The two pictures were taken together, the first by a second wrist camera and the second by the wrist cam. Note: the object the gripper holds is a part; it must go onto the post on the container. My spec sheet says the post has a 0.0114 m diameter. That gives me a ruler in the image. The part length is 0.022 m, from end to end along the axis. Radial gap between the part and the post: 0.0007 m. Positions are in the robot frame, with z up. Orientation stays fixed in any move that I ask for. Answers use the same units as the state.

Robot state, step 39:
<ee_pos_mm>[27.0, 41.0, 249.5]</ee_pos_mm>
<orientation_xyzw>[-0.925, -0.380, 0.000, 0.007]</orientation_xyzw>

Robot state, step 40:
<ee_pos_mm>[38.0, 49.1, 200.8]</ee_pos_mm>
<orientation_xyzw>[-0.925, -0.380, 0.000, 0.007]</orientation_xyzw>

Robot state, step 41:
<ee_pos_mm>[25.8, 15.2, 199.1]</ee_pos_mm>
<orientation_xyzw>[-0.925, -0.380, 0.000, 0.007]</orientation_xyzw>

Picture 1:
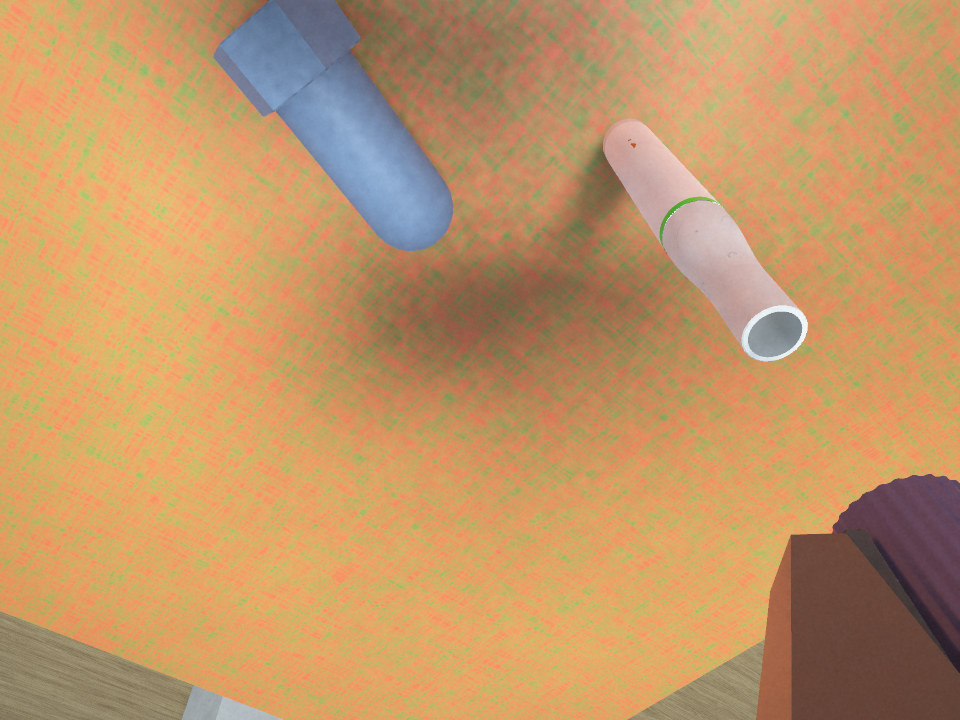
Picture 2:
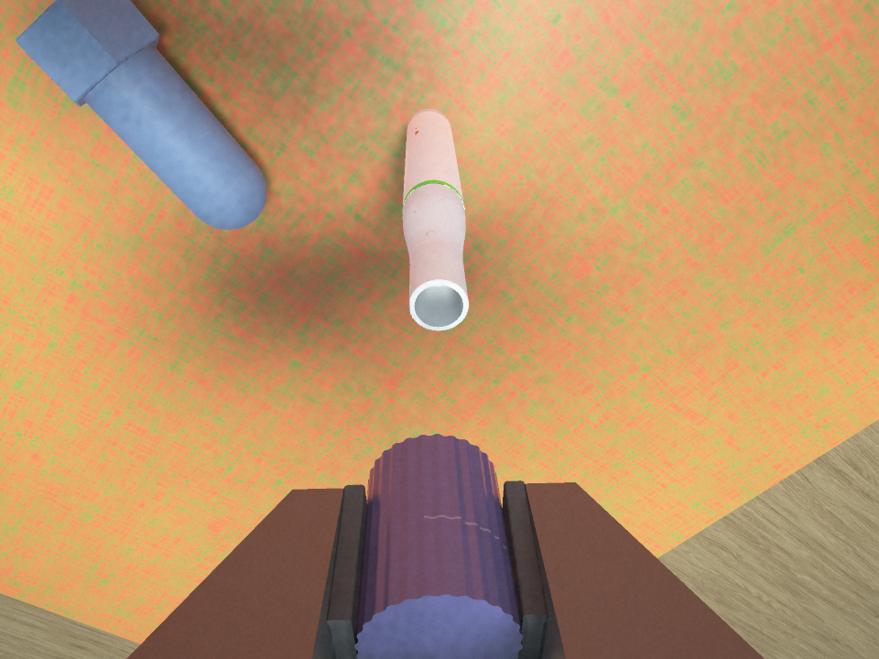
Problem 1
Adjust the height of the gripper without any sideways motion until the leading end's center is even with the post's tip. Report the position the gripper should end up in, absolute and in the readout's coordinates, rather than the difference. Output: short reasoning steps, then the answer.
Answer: Now at [25.8, 15.2, 199.1]
Move by [0.0, 0.0, -43.5]
x: 25.8 + 0.0 = 25.8
y: 15.2 + 0.0 = 15.2
z: 199.1 - 43.5 = 155.6
Answer: [25.8, 15.2, 155.6]

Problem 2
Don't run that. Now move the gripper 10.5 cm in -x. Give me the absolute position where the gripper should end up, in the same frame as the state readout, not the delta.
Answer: [-79.2, 15.2, 199.1]

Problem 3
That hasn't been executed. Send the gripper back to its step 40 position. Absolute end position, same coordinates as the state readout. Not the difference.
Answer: [38.0, 49.1, 200.8]
